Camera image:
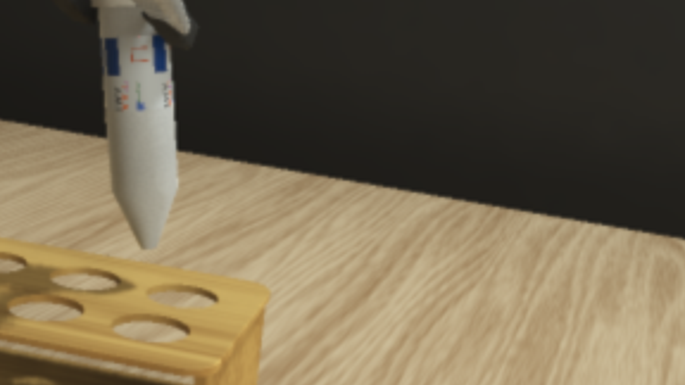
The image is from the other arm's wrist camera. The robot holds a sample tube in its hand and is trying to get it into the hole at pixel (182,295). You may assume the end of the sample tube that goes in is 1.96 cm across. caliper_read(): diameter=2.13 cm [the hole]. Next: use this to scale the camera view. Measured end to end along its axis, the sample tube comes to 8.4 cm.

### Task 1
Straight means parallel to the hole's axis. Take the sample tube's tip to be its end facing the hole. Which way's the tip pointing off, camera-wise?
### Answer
Toward the camera.
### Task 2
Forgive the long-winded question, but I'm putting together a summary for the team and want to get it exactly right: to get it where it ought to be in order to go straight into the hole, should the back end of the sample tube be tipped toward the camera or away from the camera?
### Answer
Toward
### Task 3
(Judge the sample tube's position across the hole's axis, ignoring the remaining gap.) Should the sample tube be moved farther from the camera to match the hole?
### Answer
No
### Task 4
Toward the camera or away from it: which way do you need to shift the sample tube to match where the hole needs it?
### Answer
Toward
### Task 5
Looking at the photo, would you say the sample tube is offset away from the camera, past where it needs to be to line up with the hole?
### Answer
Yes
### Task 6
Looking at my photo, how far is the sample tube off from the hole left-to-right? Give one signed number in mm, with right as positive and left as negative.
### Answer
-11.0 mm
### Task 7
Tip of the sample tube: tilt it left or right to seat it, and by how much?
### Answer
Left by 9°
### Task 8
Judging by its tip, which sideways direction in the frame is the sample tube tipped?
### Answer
Right
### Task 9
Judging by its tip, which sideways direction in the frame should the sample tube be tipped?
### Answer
Left
